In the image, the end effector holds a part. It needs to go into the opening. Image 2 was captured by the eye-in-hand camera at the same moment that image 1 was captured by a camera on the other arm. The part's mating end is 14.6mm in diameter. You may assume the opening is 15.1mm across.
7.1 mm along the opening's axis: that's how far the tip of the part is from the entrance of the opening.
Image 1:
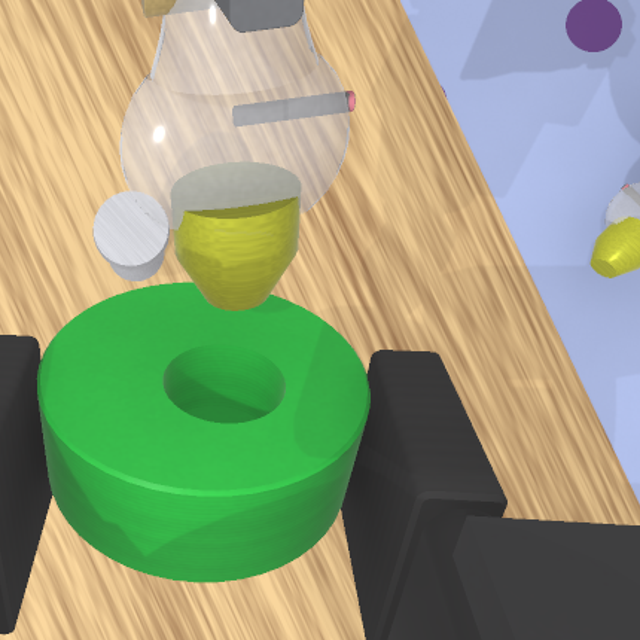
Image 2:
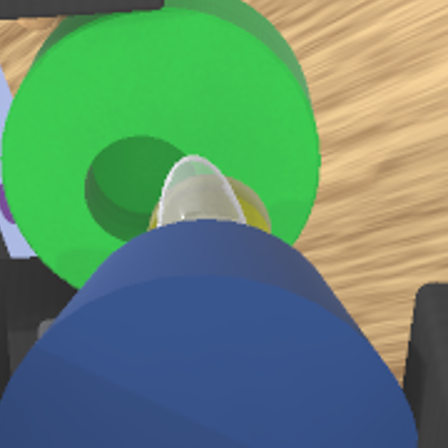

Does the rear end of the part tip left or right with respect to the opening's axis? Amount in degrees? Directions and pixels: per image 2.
Left, 1°
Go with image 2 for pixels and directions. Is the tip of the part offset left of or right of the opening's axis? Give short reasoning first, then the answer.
Tip at [210, 217], opening at [141, 191]
Gap along the axis ≈ 7.1 mm
Pushed straight in, it lands at [210, 196]
Its miss has a component of 69.5 px right
Scale that way ≈ 7.69 px/mm
Offset = 69.5 / 7.69 = 9.0 mm
Final answer: Right
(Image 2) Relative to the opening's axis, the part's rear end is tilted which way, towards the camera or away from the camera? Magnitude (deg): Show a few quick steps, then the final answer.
Tip at [210, 217]
50 mm back along its center line: [204, 386]
If it were straight, that would be at [204, 437]
The difference has a component of 48.6 px towards the camera
At about 9.76 px/mm, that's 48.6 / 9.76 = 5.0 mm
Its rear end leans asin(5.0 / 50) = 6° that way, so its tip points away from the camera
Final answer: Towards, 6°
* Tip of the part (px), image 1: [236, 292]
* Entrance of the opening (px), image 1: [224, 381]
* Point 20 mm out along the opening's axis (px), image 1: [238, 233]
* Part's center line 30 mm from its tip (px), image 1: [232, 30]
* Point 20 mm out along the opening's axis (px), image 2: [131, 254]
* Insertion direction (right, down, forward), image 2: [0.10, -0.49, 0.87]
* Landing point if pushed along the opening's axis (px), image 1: [231, 338]
